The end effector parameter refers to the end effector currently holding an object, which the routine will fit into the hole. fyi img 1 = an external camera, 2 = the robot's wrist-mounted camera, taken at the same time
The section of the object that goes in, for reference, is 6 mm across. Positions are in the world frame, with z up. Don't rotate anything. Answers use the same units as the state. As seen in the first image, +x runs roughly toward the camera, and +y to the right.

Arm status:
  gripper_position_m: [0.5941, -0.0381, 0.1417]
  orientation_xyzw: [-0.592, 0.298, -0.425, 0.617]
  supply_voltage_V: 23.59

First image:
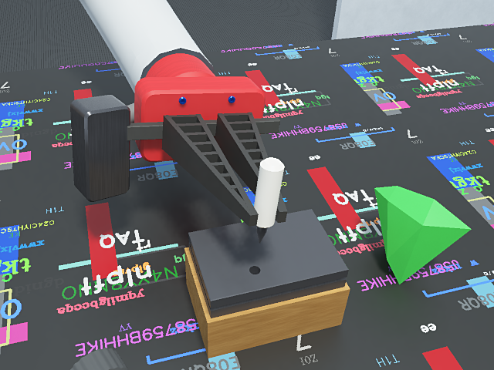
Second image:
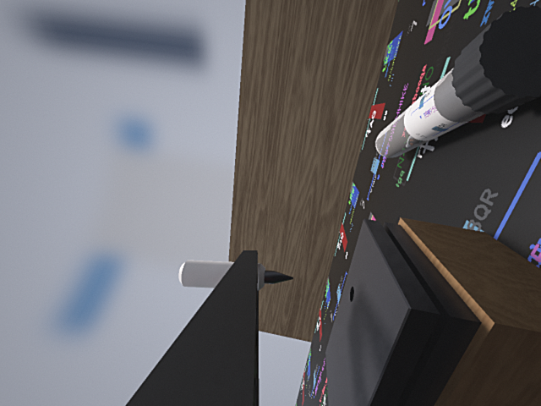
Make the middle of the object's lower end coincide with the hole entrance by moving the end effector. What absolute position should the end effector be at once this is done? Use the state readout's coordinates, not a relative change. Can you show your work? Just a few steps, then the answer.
Now at [0.5941, -0.0381, 0.1417]
Move by [-0.0029, -0.0017, -0.0259]
x: 0.5941 - 0.0029 = 0.5912
y: -0.0381 - 0.0017 = -0.0398
z: 0.1417 - 0.0259 = 0.1158
=> [0.5912, -0.0398, 0.1158]
